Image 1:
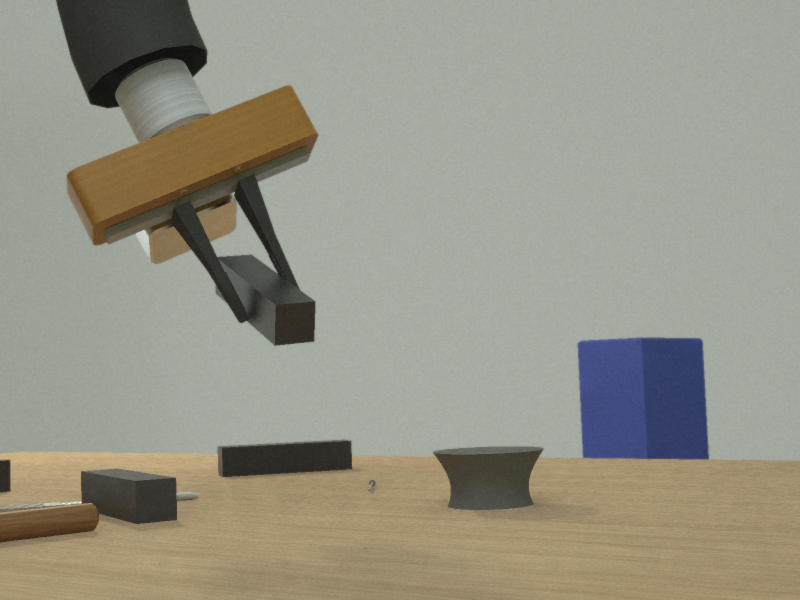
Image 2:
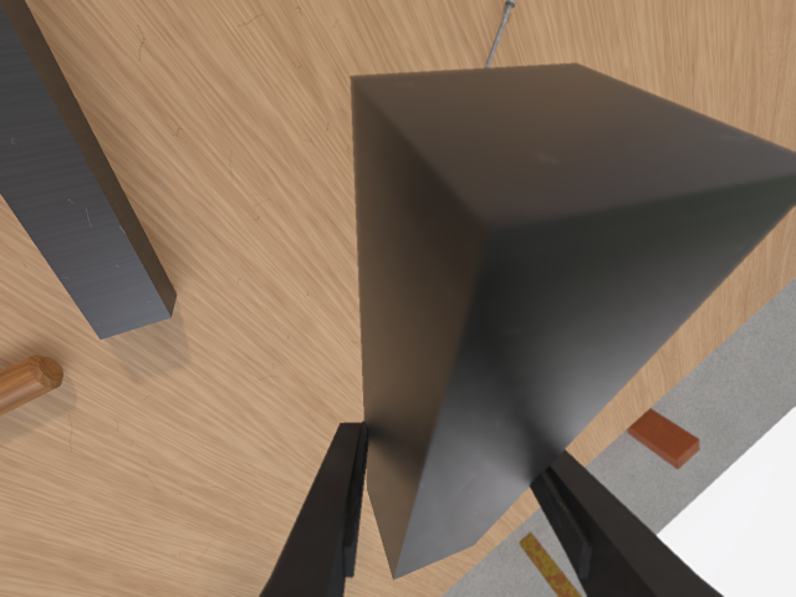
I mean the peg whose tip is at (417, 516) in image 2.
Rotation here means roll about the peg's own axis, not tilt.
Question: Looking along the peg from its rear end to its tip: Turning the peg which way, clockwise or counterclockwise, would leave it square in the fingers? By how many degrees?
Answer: 19° clockwise

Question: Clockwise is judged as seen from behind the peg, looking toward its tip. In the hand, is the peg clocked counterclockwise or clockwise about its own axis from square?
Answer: counterclockwise
